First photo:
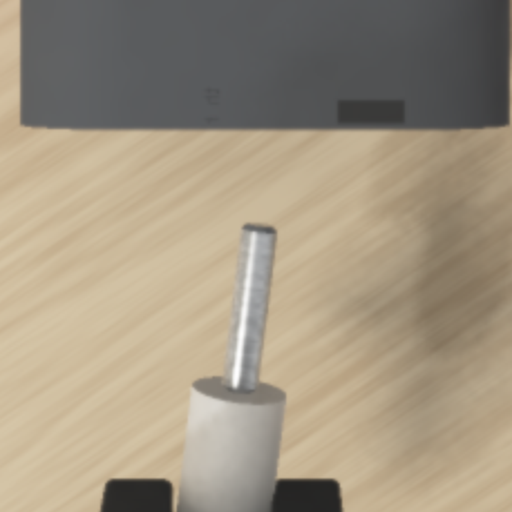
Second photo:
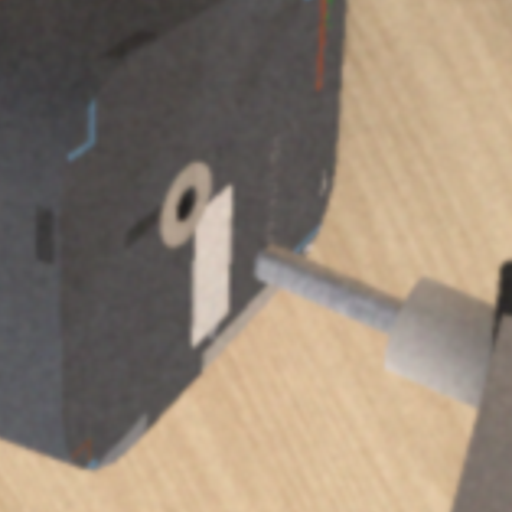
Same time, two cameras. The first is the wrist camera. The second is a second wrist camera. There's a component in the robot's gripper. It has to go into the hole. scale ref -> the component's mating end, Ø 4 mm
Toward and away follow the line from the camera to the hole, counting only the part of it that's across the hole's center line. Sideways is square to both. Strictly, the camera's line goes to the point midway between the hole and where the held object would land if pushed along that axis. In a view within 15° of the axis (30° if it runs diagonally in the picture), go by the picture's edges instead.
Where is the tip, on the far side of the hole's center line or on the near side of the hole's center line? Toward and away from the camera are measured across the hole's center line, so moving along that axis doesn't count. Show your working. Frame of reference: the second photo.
The second photo: tip at (260, 258), hole at (186, 204)
The first photo: tip at (260, 224), hole at (279, 118)
Let g be the gap along the axis, d the offset away from the second photo's camera, and s the offset downward in the second photo
s ≈ 3.3 mm
In the second photo it looks 9.6 mm out along the axis: 0.89 g + 0.46 d - 0.01 s = 9.6
In the first photo it looks -2.1 mm across the axis (right is positive): -0.63 d - 0.78 s = -2.1
Solving: g = 11.2 mm, d = -0.8 mm
Answer: Near side
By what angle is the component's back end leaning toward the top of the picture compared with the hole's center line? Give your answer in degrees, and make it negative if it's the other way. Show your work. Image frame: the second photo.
Tip at (260, 258)
20 mm back along its center line: (423, 329)
If it were straight, that would be at (427, 309)
The difference has a component of 20.2 px toward the bottom of the picture
At about 9.95 px/mm, that's 20.2 / 9.95 = 2.0 mm
Its back end leans asin(2.0 / 20) = 6° that way, so its tip points toward the top of the picture
Answer: -6
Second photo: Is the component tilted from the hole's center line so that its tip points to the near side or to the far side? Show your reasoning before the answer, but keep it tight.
If it were straight, the component would be seen about 66° from end-on
It's seen about 70° from end-on
Its back end leans 70 - 66 = 4° to the far side, so its tip points to the near side
Answer: Near side
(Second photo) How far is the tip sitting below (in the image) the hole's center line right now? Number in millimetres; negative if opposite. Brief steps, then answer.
Tip at (260, 258), hole at (186, 204)
Gap along the axis ≈ 11.3 mm
Pushed straight in, it lands at (172, 231)
Its miss has a component of 30.6 px toward the bottom of the picture
Scale that way ≈ 9.31 px/mm
Offset = 30.6 / 9.31 = 3.3 mm
Answer: +3.3
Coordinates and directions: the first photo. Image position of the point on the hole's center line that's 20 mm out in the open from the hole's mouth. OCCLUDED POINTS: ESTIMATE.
(279, 300)
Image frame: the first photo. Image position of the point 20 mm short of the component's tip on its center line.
(237, 408)
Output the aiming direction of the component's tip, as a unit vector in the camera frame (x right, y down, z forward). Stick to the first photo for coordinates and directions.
[0.12, -0.99, 0.00]
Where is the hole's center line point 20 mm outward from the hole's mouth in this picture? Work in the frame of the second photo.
(344, 251)
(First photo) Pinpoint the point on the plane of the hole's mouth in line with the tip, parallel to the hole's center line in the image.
(260, 120)
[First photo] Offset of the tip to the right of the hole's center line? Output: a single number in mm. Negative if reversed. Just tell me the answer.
-2.1
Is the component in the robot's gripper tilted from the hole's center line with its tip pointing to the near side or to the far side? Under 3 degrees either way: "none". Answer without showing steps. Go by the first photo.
none
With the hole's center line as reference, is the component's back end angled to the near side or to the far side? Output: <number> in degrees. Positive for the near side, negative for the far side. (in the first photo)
0
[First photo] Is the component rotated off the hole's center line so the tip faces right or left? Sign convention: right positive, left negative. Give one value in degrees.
+7
